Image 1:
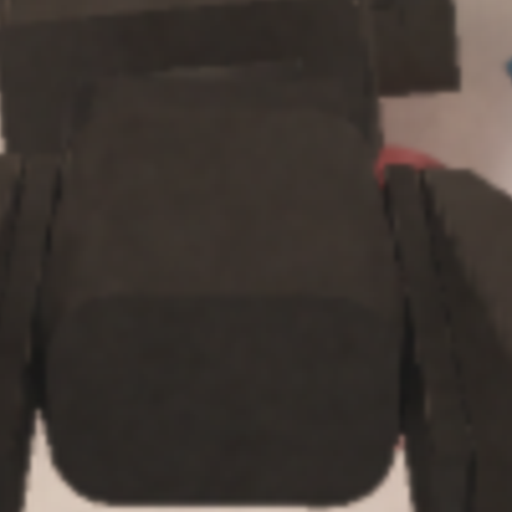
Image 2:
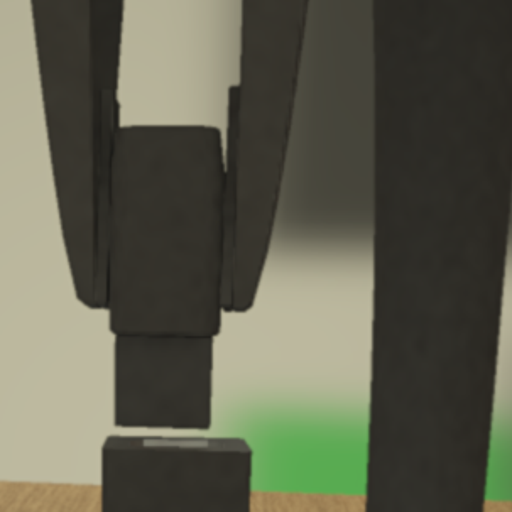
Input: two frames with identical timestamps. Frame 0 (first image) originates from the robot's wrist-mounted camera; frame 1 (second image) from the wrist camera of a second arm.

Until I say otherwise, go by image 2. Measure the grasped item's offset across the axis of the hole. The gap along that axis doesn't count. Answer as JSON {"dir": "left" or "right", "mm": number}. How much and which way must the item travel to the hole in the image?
{"dir": "right", "mm": 2.1}
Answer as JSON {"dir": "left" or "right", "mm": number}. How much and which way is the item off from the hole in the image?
{"dir": "left", "mm": 2.1}
